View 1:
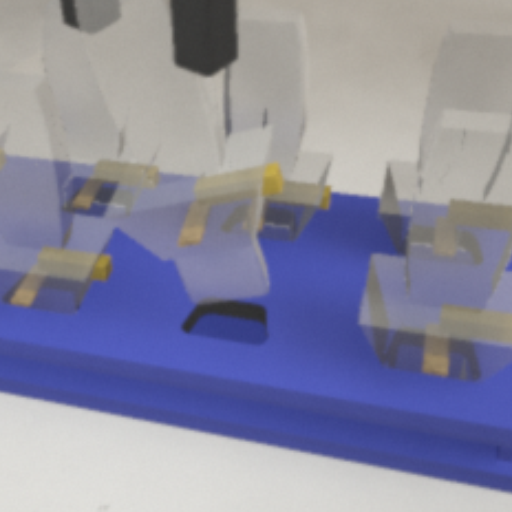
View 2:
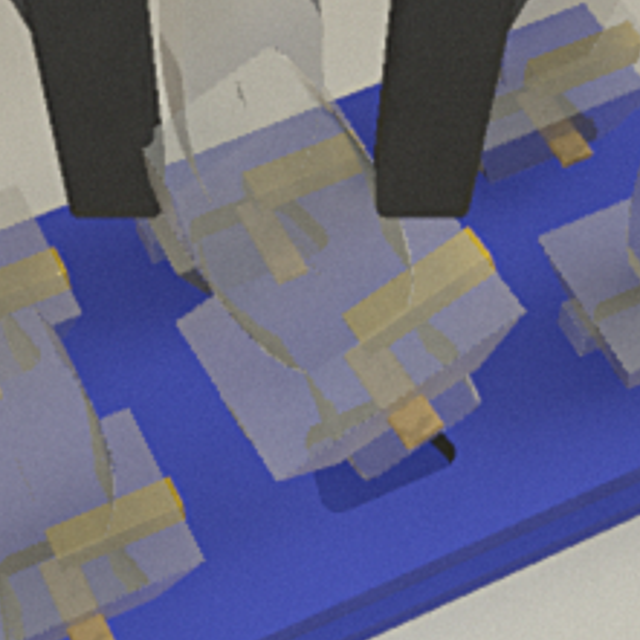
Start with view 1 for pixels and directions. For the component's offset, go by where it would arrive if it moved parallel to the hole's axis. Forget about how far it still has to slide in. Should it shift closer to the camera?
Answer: No
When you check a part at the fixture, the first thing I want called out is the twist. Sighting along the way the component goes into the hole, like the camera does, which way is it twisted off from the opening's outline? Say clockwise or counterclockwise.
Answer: counterclockwise
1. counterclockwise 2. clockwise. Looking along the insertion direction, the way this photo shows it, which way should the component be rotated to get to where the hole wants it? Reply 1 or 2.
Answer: 2
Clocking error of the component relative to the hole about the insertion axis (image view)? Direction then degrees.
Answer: CCW 4.1 deg
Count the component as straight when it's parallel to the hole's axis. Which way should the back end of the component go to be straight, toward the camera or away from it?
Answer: Toward the camera, by 3.6°.
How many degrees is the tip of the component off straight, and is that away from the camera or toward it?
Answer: 3.6°, toward the camera
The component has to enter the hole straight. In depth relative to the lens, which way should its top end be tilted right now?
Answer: Toward the lens
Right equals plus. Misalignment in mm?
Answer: 1.1 mm
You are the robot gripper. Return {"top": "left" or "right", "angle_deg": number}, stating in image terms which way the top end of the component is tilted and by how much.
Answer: {"top": "left", "angle_deg": 17.3}
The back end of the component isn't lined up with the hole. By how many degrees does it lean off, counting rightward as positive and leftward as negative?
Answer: -17.3°
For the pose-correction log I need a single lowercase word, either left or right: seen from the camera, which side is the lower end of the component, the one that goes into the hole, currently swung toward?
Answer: right
